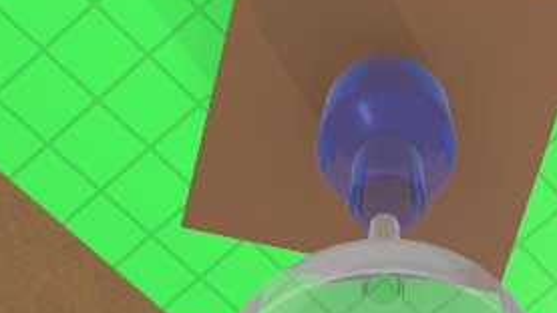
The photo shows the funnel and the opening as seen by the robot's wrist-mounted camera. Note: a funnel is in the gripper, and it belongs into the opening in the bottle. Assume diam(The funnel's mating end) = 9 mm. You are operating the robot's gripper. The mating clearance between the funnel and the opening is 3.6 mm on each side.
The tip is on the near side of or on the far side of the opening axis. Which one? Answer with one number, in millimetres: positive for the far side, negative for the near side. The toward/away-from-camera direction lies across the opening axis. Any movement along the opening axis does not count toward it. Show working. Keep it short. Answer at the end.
Tip at (384, 226), opening at (387, 202)
Gap along the axis ≈ 7.3 mm
Pushed straight in, it lands at (384, 213)
Its miss has a component of 10.8 px to the far side
Scale that way ≈ 3.48 px/mm
Offset = 10.8 / 3.48 = 3.1 mm
=> 3.1
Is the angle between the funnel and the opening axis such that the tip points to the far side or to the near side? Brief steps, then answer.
If it were straight, the funnel would be seen about 27° from end-on
It's seen about 25° from end-on
Its back end leans 27 - 25 = 2° to the near side, so its tip points to the far side
=> far side
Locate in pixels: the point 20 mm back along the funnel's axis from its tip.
(383, 263)
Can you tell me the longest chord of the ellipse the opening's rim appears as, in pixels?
62
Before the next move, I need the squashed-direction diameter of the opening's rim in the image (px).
56
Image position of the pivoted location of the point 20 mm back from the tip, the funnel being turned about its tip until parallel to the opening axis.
(384, 267)
